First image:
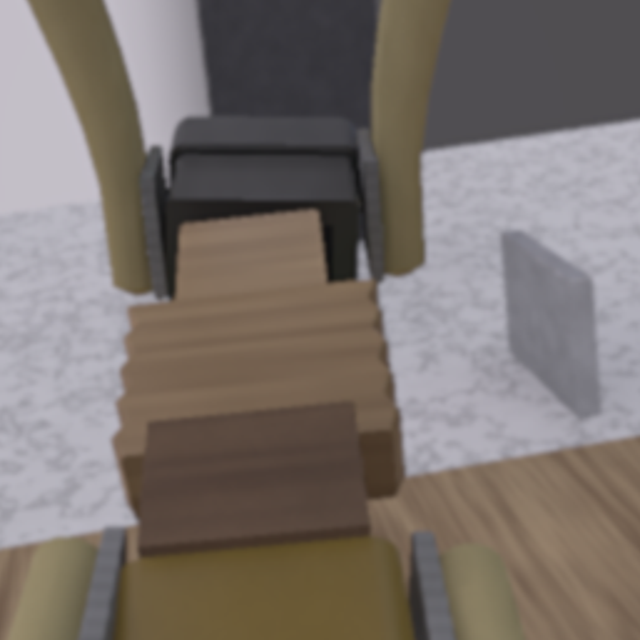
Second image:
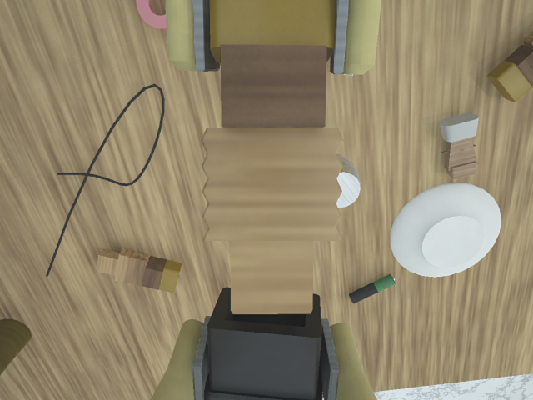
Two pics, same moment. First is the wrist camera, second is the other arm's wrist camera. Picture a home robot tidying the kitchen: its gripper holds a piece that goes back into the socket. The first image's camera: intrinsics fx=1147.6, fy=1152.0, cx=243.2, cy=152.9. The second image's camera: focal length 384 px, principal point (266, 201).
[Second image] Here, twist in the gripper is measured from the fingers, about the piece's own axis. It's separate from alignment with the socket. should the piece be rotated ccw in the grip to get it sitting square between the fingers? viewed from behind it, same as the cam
no

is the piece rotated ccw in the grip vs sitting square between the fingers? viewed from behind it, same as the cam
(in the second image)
yes

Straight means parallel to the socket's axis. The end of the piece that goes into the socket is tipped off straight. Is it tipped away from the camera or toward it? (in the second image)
toward

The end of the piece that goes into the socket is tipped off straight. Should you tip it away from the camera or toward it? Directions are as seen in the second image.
away

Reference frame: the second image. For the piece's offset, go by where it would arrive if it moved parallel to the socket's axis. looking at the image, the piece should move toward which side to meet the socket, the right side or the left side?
the left side

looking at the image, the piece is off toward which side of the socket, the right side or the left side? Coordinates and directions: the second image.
the right side

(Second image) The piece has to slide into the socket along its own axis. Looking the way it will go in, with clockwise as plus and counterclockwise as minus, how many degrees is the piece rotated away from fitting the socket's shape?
-7°

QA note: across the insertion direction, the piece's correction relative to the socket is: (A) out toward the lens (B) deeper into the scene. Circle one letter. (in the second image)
B
